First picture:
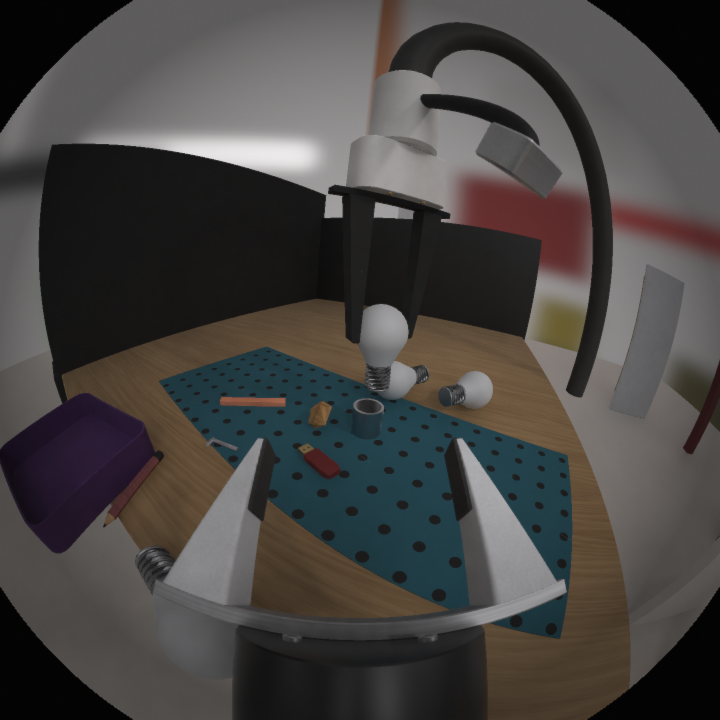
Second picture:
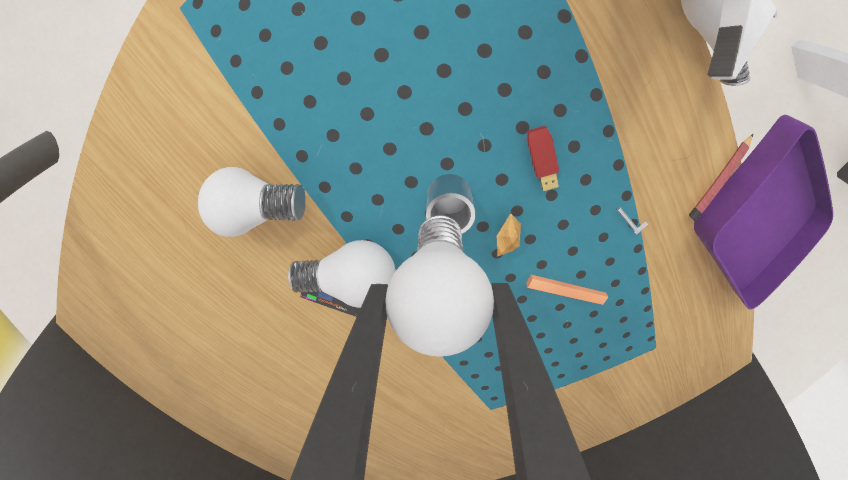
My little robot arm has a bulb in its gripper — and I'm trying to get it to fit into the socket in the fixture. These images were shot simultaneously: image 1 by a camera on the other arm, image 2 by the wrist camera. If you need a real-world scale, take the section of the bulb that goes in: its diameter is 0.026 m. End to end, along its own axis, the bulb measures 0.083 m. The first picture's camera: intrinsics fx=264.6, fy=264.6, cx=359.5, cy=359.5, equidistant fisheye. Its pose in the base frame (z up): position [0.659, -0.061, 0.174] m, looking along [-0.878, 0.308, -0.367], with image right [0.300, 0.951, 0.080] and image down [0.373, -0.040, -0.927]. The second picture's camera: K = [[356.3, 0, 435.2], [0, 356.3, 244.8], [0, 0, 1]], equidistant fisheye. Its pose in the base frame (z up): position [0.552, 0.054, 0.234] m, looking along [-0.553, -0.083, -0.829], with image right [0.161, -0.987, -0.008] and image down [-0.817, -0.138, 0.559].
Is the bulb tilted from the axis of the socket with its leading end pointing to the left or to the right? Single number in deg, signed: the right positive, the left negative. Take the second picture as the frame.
0

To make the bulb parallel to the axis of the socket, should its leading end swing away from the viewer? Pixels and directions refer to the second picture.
Yes

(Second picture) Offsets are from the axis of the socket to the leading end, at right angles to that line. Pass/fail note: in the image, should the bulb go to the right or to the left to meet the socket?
To the right

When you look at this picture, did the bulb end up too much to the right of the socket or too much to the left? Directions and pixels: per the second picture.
left
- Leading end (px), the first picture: (376, 387)
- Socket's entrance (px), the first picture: (368, 406)
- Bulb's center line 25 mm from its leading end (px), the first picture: (378, 363)
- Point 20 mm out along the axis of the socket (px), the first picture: (370, 389)
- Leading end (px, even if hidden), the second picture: (440, 232)
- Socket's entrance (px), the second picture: (450, 215)
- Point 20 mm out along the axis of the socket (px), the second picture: (451, 231)
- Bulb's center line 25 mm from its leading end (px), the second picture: (439, 259)
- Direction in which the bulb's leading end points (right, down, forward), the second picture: [0.01, -0.62, 0.79]
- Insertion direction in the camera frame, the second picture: [0.01, -0.56, 0.83]
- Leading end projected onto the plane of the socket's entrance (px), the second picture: (440, 215)
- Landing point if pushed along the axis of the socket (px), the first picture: (374, 405)

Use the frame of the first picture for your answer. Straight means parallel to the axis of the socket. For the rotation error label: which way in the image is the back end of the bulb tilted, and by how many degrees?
Left, 2°

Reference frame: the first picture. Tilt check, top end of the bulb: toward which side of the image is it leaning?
Left
